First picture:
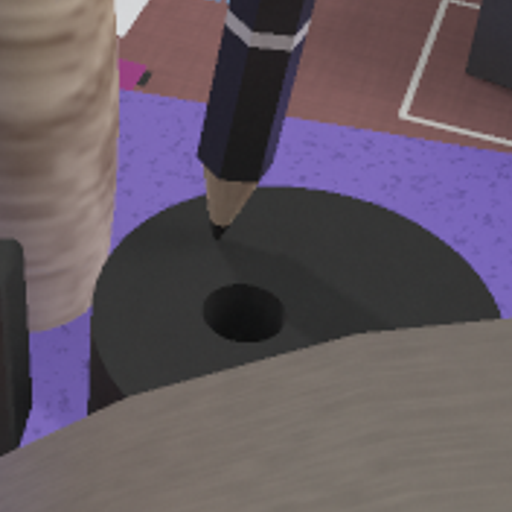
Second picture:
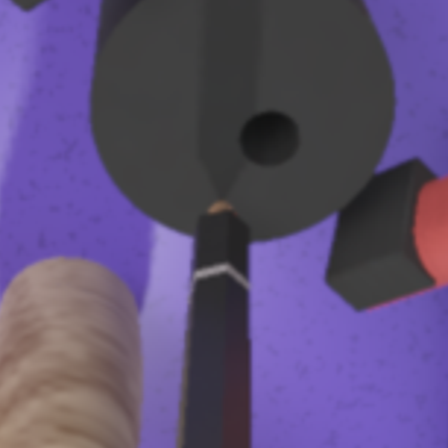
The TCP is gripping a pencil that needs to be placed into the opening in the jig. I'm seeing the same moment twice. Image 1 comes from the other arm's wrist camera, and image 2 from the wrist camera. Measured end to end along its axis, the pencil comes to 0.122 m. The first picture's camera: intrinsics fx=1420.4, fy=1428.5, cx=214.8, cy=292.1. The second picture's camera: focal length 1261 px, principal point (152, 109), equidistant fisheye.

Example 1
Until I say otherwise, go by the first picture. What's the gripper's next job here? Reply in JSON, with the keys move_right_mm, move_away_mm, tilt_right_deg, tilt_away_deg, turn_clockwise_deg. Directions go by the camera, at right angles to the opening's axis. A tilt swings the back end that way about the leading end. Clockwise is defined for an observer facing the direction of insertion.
{"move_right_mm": 3.7, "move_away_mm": -10.7, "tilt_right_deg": -5, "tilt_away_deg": 0, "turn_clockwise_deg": 0}
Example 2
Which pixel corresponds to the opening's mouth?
(244, 312)
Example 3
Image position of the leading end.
(216, 237)
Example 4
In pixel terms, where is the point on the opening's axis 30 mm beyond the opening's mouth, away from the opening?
(278, 55)
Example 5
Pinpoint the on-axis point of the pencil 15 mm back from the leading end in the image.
(244, 121)
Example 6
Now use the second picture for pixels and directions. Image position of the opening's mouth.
(270, 139)
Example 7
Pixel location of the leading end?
(222, 201)
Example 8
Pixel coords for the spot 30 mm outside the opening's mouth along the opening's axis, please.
(290, 255)
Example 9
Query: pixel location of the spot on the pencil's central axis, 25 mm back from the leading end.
(219, 289)
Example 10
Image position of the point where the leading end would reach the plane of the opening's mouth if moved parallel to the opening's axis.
(222, 200)
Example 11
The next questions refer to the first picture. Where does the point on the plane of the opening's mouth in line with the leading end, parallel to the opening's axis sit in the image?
(216, 238)
